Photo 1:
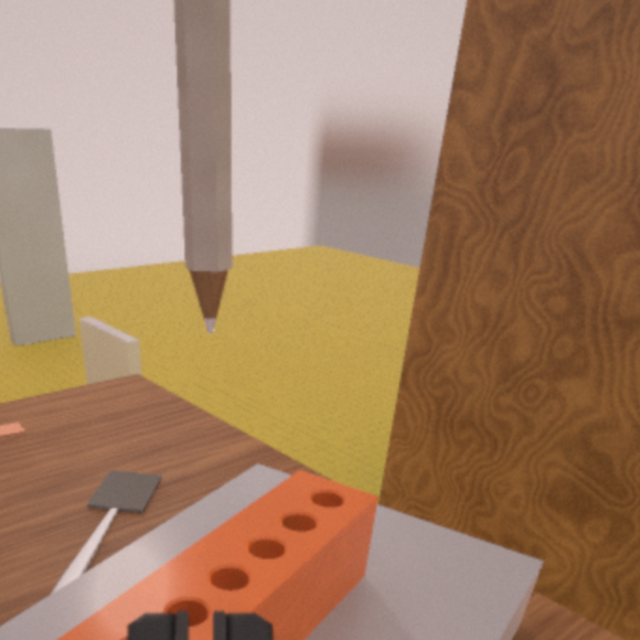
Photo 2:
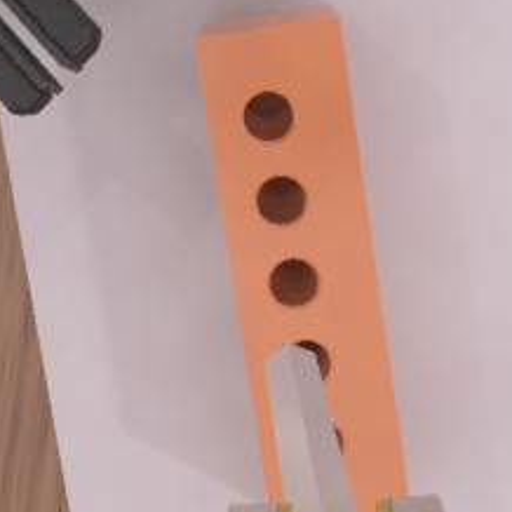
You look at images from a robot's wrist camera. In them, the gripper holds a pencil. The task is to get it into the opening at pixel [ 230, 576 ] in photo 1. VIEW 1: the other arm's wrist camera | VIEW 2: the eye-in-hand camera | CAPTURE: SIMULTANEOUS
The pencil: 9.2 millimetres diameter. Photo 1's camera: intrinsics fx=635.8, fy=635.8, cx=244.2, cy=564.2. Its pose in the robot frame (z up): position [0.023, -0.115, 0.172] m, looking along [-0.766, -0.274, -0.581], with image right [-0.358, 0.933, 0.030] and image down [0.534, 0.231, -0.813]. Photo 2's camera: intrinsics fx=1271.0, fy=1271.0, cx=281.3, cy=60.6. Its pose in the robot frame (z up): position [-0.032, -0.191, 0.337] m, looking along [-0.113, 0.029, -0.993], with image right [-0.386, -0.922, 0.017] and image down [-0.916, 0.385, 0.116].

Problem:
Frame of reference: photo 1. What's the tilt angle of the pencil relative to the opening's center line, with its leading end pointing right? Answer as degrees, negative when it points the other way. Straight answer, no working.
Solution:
1
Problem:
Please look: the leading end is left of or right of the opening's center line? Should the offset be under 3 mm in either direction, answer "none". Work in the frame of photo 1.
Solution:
Left
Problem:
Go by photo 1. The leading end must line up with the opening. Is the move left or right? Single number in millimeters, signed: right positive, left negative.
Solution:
5.2
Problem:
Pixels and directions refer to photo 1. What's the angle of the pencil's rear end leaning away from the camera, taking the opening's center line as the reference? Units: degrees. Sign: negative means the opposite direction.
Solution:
3
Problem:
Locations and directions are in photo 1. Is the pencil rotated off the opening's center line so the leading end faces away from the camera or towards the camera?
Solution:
Towards
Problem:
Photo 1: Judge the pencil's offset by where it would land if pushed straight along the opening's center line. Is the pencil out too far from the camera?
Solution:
No
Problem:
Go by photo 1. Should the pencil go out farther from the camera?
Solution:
Yes
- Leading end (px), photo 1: (210, 332)
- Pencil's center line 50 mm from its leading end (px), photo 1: (202, 9)
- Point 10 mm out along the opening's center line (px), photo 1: (230, 547)
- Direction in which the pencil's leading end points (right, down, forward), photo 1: [0.00, 0.84, 0.55]
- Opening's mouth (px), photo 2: (293, 284)
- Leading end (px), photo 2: (286, 344)
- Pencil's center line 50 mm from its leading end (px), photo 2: (314, 482)
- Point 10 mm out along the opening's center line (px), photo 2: (295, 297)
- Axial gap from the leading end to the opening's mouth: 69.0 mm
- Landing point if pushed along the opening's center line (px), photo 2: (279, 237)
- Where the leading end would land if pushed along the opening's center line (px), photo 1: (210, 598)
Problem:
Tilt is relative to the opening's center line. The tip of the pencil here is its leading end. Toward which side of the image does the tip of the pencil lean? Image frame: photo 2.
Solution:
Left
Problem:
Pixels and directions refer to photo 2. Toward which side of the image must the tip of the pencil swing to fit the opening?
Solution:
Right
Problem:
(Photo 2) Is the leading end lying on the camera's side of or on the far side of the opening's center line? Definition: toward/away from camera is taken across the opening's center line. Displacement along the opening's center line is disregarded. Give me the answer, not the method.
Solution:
Camera's side
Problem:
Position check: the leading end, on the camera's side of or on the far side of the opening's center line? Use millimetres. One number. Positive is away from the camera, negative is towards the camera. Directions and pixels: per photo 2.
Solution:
-10.6
